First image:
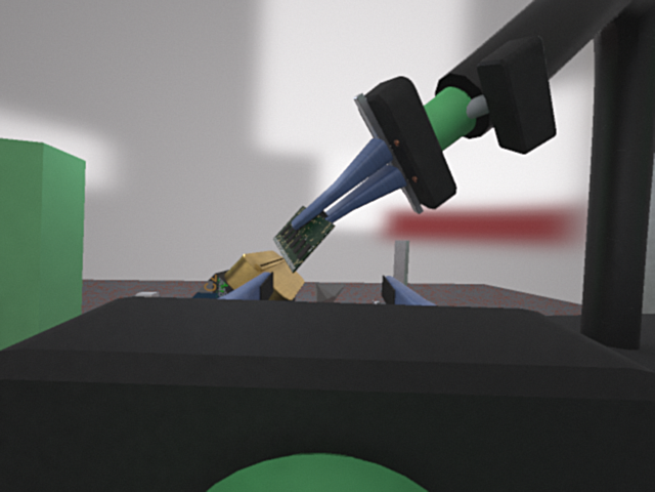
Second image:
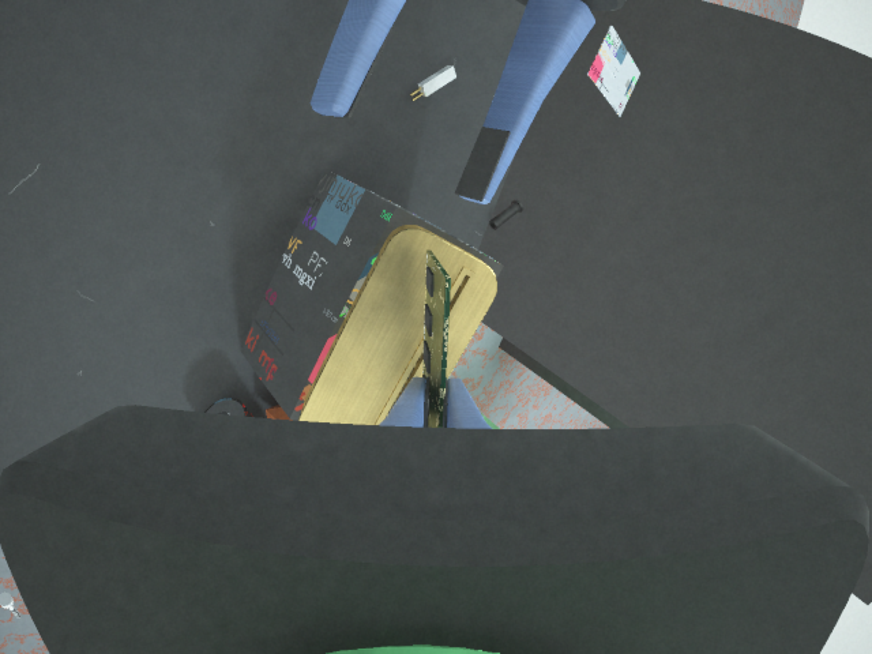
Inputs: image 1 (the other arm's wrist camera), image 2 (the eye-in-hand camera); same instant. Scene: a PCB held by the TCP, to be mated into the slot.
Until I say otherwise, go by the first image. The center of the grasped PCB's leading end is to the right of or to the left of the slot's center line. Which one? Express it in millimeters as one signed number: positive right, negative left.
-0.3
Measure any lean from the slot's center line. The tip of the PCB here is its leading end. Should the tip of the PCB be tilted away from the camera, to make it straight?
Yes
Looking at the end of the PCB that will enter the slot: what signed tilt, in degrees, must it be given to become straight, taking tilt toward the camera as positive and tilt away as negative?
-2°
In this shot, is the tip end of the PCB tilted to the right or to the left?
It's tilted to the right.
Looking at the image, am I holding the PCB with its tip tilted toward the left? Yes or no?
No
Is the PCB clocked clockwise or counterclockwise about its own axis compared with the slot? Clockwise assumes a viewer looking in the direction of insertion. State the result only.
Counterclockwise
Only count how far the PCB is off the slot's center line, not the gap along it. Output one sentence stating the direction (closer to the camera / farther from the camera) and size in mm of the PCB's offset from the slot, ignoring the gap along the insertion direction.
The PCB is 7.7 mm closer to the camera.
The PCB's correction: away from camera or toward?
Away from the camera.
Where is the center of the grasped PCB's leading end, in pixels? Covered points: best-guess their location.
[281, 253]
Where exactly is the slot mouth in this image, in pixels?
[274, 261]
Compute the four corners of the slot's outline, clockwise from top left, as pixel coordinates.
[259, 264], [282, 257], [283, 259], [261, 266]
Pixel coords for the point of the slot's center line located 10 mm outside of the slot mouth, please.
[281, 253]
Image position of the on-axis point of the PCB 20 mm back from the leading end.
[296, 236]
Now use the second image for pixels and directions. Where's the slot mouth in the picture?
[414, 369]
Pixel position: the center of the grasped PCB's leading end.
[424, 363]
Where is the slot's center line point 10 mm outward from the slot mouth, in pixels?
[416, 378]
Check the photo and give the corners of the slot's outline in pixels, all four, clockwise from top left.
[463, 278], [468, 280], [371, 450], [367, 448]
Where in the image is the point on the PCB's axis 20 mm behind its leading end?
[430, 385]
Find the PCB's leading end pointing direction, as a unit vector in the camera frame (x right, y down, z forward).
[-0.13, -0.32, 0.94]
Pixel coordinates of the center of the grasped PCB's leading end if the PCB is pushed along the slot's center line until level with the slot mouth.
[422, 354]
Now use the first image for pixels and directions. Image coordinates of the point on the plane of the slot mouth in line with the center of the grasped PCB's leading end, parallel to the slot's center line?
[272, 262]
